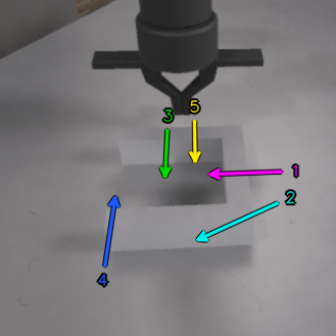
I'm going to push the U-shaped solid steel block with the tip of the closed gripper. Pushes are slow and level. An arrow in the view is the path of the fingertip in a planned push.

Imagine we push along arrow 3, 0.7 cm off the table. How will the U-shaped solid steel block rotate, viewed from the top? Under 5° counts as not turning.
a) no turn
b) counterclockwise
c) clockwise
b
